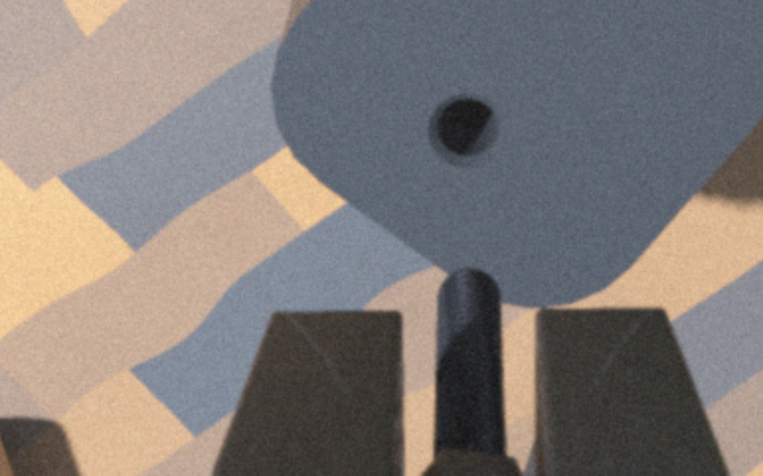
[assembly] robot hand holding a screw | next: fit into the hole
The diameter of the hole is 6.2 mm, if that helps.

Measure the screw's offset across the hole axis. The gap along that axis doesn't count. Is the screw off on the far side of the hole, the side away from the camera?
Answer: No

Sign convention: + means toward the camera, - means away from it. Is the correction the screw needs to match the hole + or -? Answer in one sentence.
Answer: The correction is -.

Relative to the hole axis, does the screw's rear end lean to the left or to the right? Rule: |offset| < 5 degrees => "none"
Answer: none

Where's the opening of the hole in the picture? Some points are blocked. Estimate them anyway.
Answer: (468, 131)

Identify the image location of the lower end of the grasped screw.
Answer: (469, 295)

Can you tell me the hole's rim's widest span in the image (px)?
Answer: 62 px

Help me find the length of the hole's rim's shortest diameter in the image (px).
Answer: 57 px

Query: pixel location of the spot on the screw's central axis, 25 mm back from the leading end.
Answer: (470, 472)

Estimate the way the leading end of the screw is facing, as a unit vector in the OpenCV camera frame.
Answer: [-0.03, -0.24, 0.97]

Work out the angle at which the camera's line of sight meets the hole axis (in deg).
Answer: 21 degrees

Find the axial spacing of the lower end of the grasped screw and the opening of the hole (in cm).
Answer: 4.37 cm

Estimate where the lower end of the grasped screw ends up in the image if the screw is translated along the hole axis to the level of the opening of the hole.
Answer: (468, 96)
